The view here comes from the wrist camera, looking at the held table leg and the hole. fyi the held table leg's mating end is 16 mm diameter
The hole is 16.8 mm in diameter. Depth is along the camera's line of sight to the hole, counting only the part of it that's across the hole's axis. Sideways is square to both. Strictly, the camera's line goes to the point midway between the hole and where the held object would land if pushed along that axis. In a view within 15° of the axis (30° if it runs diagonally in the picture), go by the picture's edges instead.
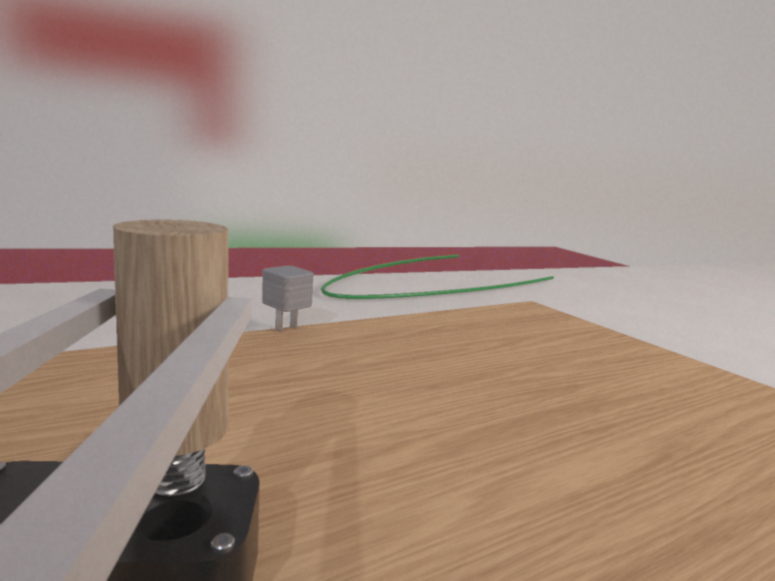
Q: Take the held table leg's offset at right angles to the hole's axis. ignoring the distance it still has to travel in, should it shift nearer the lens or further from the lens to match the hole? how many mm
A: nearer the lens, 14 mm
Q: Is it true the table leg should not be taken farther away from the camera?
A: Yes
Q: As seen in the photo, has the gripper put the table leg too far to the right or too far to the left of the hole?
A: It has put it too far to the right.
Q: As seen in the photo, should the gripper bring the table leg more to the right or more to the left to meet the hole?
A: It should bring it more to the left.
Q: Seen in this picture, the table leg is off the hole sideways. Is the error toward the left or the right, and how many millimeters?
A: Toward the right, 1 mm
